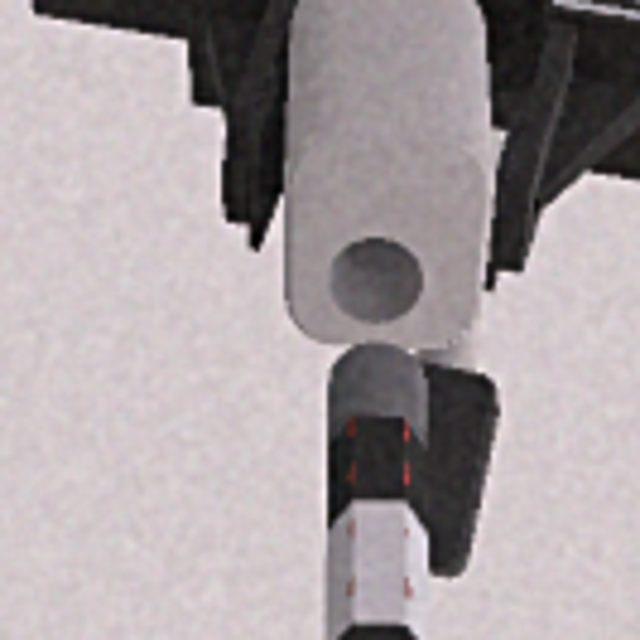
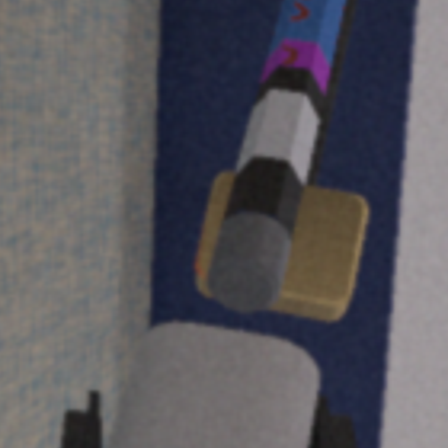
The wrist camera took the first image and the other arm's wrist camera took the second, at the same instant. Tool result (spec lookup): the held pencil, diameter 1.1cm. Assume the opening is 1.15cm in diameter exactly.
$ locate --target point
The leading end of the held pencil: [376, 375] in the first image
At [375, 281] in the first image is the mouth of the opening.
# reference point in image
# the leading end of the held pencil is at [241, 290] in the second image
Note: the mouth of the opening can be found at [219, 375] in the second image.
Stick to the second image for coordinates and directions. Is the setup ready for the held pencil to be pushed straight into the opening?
No. Swing the held pencil's tail end 4° farther from the camera, pivoting on its leading end. Move the held pencil 1 mm closer to the camera. Then guide it straight in.
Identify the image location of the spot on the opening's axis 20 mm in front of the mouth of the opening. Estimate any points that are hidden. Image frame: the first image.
[375, 393]
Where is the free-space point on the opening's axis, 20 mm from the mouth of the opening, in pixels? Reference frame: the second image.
[244, 276]
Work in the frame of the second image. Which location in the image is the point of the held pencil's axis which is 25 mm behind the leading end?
[270, 176]
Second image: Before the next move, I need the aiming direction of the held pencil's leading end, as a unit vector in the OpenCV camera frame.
[-0.22, 0.77, -0.61]
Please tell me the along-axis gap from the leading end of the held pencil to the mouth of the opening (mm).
17
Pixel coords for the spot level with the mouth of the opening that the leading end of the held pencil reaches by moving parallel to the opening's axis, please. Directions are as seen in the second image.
[219, 378]
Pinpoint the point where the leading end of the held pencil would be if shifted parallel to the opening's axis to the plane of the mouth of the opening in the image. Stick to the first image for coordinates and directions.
[376, 278]
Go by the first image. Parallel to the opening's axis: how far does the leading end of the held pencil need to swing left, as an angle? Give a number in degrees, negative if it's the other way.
0
